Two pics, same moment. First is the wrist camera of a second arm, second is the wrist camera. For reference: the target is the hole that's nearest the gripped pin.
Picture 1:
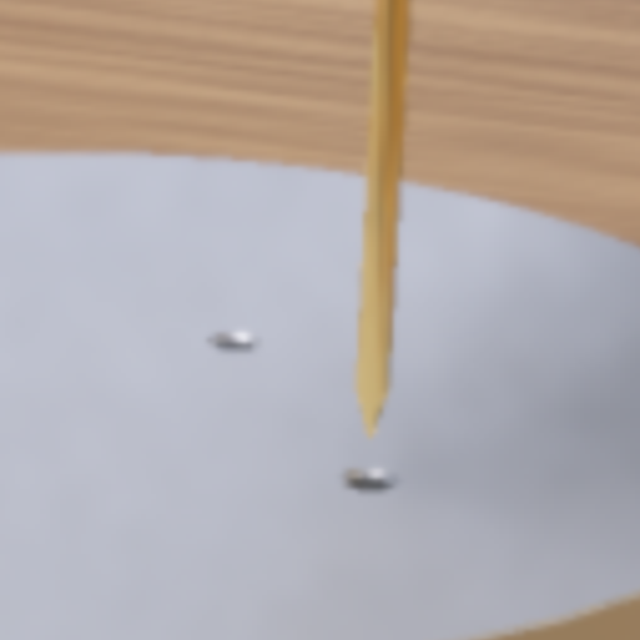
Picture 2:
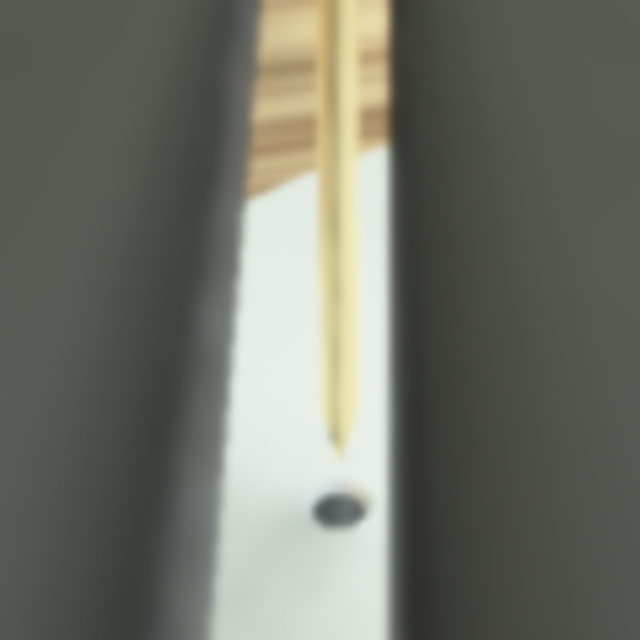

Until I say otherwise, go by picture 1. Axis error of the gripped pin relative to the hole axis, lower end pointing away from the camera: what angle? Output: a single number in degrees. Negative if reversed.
0
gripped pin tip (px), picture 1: [369, 437]
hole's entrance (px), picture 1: [369, 479]
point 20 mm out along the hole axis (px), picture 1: [381, 253]
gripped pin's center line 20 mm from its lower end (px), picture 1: [382, 207]
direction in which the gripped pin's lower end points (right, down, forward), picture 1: [-0.04, 0.92, 0.39]
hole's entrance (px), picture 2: [338, 504]
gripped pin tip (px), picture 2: [339, 459]
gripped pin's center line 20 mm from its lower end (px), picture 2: [338, 219]
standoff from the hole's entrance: 3.8 mm
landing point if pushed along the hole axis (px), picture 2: [340, 503]
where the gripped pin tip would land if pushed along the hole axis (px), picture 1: [367, 479]
